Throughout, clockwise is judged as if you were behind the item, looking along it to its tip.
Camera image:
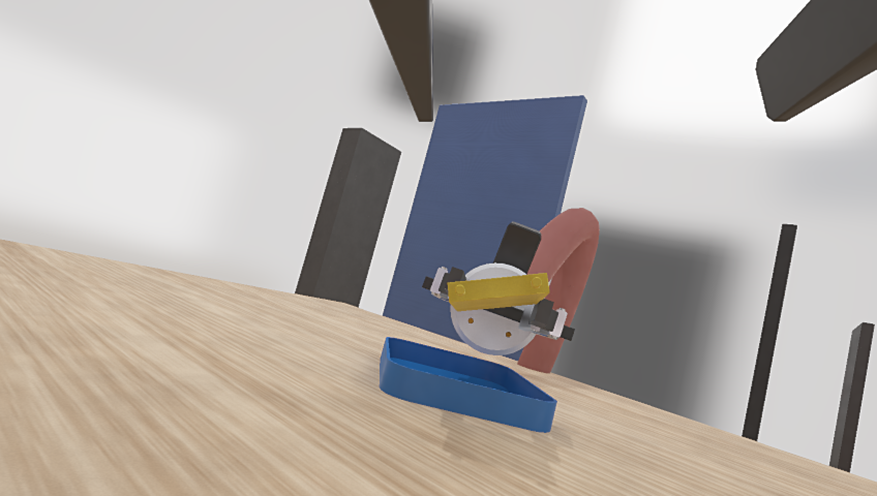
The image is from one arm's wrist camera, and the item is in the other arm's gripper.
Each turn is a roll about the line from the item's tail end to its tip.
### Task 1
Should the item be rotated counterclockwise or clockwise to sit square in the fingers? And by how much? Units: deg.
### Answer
25° counterclockwise
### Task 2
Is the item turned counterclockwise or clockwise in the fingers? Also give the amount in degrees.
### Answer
25° clockwise
